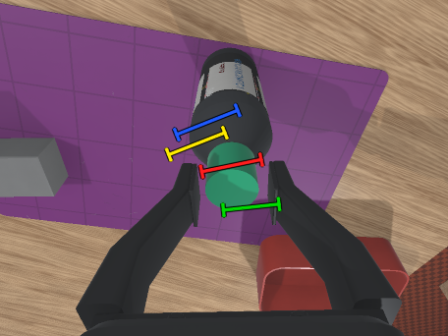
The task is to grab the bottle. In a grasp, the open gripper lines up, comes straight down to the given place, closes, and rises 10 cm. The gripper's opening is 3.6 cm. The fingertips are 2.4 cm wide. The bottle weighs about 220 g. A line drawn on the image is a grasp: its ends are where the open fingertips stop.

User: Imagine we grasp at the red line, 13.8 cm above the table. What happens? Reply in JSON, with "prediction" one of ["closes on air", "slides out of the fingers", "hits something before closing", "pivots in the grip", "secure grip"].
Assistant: {"prediction": "secure grip"}
